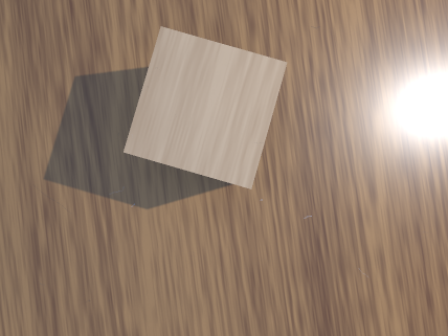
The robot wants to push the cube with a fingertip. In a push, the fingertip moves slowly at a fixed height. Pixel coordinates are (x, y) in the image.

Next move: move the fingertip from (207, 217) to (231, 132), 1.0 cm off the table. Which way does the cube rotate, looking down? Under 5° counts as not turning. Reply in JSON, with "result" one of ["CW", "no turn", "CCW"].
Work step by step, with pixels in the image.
In the image, it goes mostly up.
The center of mass is at (205, 116).
The push's line passes right of the center of mass.
Pushing up, right of the center of mass, turns it counterclockwise.
Answer: {"result": "CCW"}
